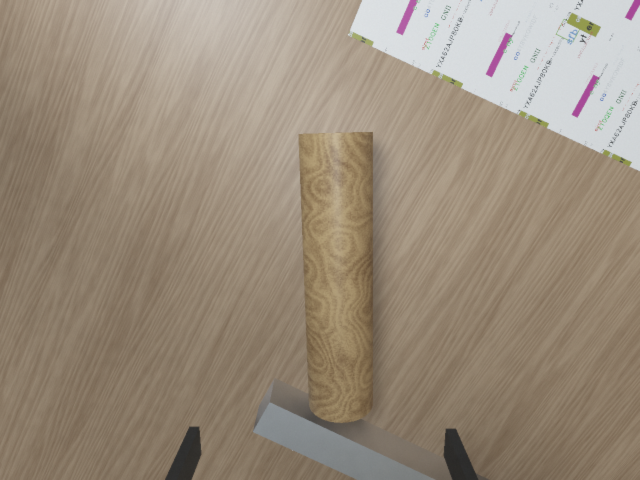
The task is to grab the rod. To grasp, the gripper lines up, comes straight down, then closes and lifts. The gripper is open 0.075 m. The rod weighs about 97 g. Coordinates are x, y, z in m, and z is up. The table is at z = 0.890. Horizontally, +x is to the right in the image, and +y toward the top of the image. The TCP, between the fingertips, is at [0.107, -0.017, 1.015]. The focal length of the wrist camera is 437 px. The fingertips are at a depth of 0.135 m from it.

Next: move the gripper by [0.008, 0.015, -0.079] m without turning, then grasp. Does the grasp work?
No

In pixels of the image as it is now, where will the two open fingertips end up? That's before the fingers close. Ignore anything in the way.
[262, 299] and [419, 299]

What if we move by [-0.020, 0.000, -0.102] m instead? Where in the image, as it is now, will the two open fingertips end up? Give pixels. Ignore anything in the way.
[216, 309] and [356, 309]

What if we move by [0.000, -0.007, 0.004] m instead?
[199, 466] and [445, 468]
